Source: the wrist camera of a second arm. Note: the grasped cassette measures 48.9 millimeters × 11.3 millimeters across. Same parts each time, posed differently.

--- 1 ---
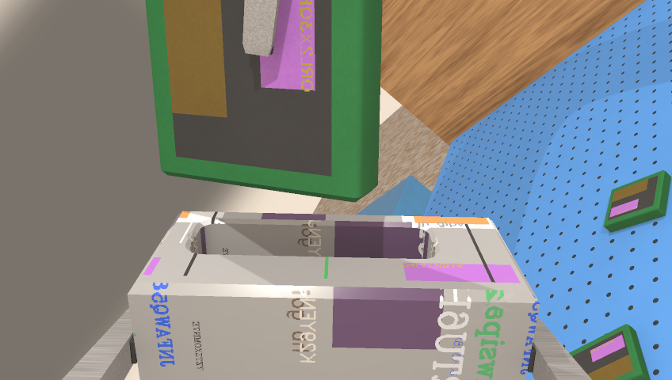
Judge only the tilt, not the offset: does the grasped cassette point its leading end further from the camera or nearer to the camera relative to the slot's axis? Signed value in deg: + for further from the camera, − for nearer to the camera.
-5.9
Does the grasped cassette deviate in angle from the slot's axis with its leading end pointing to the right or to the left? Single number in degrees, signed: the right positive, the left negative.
0.5
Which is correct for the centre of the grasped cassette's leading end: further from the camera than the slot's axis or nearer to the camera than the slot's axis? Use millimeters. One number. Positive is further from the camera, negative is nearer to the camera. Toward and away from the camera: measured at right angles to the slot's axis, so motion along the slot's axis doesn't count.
1.6
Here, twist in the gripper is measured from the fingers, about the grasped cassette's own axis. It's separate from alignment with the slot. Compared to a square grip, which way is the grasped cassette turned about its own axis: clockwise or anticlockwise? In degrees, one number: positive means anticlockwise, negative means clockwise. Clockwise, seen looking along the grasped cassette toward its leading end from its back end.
-24.7
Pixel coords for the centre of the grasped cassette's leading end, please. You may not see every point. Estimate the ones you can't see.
(264, 182)
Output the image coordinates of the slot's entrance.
(313, 237)
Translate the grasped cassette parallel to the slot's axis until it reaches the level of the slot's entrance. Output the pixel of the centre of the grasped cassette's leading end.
(266, 235)
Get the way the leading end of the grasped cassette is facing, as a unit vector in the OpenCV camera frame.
[0.00, 0.96, 0.29]

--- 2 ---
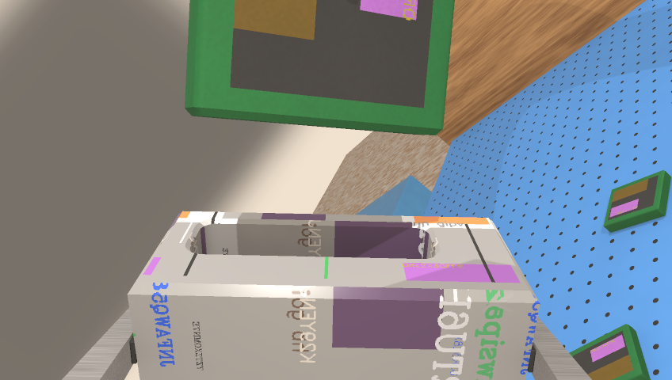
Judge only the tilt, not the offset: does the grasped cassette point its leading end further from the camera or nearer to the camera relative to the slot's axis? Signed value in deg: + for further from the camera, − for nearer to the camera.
-17.2
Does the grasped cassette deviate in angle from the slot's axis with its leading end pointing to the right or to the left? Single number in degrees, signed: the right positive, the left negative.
-3.7
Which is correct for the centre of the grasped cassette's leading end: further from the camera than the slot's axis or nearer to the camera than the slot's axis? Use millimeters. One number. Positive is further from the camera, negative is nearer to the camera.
-9.2
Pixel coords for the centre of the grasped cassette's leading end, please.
(320, 126)
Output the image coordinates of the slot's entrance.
(313, 237)
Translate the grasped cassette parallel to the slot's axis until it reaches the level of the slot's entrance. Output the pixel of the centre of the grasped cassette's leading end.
(319, 257)
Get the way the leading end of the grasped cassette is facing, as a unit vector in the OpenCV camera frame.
[-0.07, 0.99, 0.09]

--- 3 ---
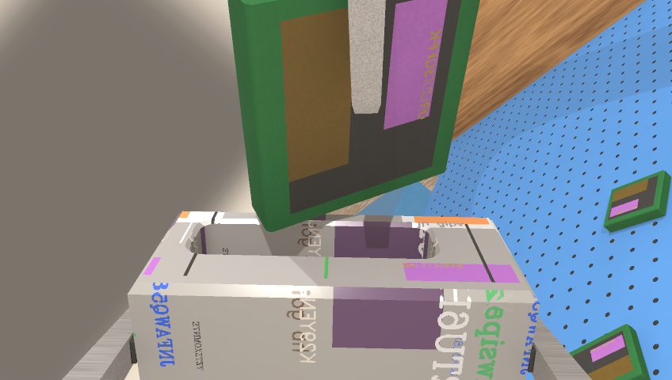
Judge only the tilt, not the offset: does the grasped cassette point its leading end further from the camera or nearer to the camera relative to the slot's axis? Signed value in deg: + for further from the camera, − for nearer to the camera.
20.2
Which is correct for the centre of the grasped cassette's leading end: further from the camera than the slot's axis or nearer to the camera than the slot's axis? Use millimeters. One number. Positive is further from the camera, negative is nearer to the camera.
15.6
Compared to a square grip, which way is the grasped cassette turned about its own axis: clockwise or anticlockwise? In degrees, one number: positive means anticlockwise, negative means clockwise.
27.9
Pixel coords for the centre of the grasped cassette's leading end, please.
(352, 190)
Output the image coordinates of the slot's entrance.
(313, 237)
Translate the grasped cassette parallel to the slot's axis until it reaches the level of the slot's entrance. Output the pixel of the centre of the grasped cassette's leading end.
(351, 208)
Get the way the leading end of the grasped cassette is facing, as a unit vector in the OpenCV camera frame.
[-0.02, 0.73, 0.68]

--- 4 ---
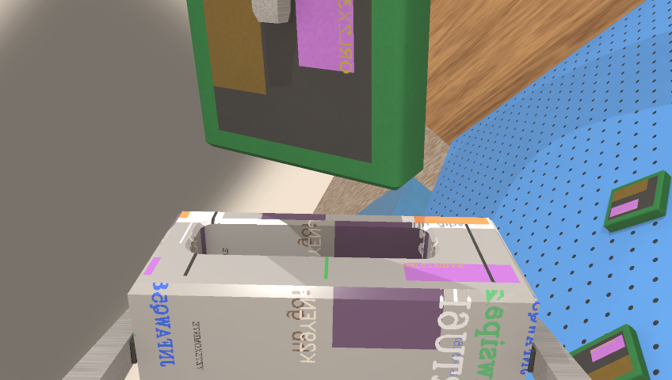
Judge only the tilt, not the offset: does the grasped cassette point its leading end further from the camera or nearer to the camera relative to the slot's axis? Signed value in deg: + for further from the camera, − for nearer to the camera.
2.8
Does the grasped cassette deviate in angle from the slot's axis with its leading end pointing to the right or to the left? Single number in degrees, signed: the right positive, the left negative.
2.9
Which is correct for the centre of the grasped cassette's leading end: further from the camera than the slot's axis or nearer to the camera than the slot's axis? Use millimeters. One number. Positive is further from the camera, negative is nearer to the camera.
-0.9
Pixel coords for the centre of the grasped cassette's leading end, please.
(306, 159)
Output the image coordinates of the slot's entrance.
(313, 237)
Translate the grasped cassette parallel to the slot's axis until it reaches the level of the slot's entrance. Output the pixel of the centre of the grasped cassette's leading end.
(306, 239)
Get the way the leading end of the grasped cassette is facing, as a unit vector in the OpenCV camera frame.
[0.03, 0.90, 0.43]
